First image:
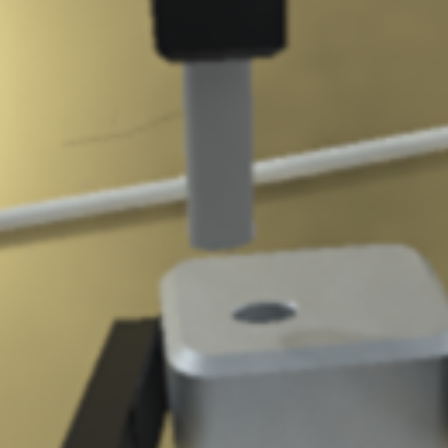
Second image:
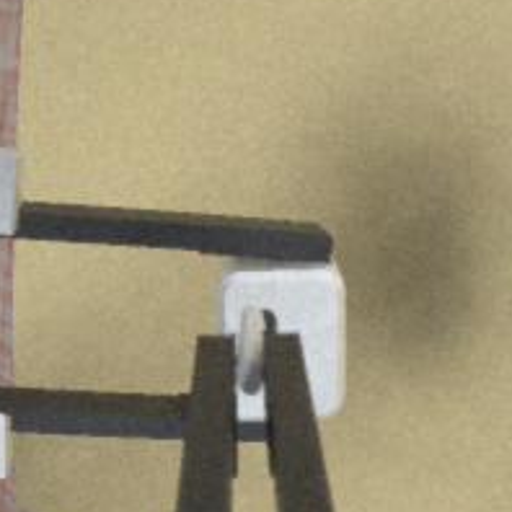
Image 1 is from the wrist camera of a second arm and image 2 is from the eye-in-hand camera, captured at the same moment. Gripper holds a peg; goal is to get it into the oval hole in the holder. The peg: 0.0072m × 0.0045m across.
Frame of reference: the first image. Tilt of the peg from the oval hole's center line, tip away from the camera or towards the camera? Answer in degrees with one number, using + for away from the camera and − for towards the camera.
2

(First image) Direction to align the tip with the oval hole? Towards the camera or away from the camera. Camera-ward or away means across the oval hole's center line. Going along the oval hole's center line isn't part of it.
Away

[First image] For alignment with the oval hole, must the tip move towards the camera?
No

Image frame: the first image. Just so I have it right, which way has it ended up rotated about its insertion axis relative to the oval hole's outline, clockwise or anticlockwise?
Anticlockwise

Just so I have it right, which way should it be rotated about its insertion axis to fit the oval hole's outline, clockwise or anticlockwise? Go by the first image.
Clockwise

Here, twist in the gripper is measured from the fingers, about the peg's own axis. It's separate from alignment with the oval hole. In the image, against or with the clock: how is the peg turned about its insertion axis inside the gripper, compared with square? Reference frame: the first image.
against the clock

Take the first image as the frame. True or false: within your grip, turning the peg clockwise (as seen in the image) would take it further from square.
False

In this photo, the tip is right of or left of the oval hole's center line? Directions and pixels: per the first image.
Left

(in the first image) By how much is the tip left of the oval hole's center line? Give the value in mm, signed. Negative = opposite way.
4.5

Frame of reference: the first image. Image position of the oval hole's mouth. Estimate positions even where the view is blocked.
(264, 312)

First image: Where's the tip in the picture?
(221, 240)

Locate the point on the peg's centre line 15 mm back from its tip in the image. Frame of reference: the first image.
(218, 110)

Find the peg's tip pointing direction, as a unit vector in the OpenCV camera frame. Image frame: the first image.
[0.00, 0.88, 0.47]

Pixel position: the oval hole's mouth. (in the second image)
(266, 326)

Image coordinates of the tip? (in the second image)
(252, 322)

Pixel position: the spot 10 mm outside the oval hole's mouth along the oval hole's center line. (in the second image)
(267, 343)

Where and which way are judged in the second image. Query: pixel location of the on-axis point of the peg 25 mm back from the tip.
(249, 371)

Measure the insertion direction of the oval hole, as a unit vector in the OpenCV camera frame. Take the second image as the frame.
[-0.01, -0.30, 0.96]

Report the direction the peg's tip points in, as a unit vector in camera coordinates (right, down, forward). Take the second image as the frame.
[0.02, -0.30, 0.95]

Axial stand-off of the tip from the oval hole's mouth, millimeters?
10.8 mm

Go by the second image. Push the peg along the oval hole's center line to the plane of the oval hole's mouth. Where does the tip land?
(252, 305)

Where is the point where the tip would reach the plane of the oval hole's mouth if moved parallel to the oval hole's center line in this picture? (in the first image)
(225, 327)

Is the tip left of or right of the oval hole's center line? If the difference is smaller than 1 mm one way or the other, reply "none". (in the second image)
Left

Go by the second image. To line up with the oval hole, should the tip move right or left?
Right

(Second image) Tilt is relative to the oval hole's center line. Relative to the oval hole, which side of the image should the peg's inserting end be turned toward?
Left
